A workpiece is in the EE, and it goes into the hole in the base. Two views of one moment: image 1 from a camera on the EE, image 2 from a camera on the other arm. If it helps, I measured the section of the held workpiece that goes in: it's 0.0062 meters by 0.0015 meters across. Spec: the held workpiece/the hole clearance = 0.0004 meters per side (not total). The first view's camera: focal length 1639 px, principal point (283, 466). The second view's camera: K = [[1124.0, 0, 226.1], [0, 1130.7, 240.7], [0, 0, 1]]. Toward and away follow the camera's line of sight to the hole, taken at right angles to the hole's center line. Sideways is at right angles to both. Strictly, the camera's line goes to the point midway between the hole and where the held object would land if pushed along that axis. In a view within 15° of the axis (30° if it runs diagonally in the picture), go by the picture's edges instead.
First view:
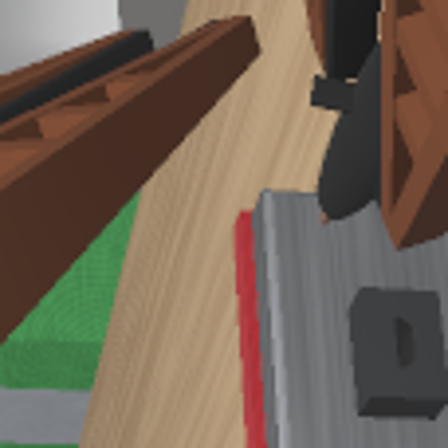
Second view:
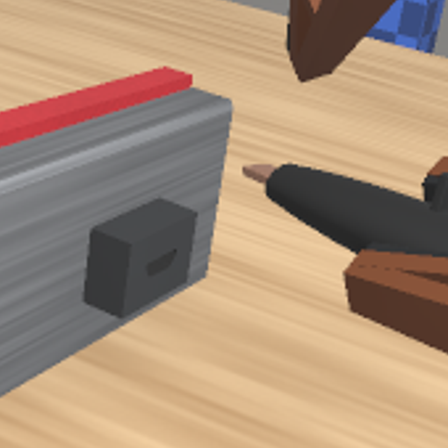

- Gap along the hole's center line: 1.9 mm
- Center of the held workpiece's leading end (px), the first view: (327, 205)
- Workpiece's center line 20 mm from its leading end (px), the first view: (373, 136)

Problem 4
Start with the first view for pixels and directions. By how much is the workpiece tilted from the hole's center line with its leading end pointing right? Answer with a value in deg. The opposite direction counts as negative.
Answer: -4

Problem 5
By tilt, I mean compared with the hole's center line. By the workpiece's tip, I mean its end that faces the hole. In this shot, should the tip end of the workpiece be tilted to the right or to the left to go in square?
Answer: It should be tilted to the right.

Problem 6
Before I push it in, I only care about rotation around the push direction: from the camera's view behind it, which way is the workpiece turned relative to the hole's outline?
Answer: Clockwise
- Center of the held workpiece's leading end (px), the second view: (253, 169)
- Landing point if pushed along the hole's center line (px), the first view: (323, 213)

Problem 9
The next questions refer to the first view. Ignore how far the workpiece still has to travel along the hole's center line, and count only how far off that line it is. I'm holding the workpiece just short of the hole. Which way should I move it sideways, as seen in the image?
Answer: Right.

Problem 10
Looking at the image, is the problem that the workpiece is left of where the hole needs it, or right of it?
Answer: It's left of it.
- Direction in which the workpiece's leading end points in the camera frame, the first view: [-0.23, 0.23, 0.94]
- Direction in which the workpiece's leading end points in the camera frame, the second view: [-0.76, -0.37, 0.54]
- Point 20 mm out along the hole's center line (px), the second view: (300, 321)
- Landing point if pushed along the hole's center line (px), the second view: (241, 165)

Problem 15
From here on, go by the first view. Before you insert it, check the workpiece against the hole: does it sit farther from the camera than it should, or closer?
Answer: Farther

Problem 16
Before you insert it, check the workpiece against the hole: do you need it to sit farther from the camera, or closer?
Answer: Closer

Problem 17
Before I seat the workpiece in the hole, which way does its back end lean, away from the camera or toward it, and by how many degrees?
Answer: Toward the camera, by 8 degrees.
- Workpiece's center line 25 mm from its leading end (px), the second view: (412, 238)
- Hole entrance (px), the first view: (405, 342)
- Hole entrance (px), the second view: (160, 264)

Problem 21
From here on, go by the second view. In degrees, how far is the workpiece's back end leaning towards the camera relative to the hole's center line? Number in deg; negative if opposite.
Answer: 8

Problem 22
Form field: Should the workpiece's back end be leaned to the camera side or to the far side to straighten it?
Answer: The back end should be leaned 8° to the far side.
